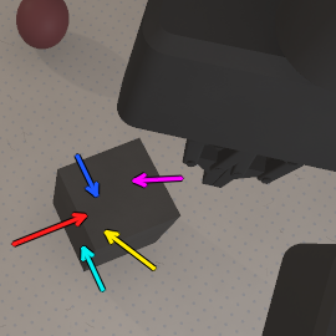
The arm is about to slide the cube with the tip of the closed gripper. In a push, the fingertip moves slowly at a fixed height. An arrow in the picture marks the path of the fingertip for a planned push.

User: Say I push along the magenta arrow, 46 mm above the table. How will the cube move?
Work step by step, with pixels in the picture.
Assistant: The push goes from [181, 178] to [134, 180].
In the picture, it goes mostly left.
The center of mass is at [110, 208]. Projected to the push's height, it's at [113, 202].
The push's line passes above the center of mass.
Pushing left, above the center of mass, turns it counterclockwise.
Answer: It slides, and turns counterclockwise by about 30° (seen from above).
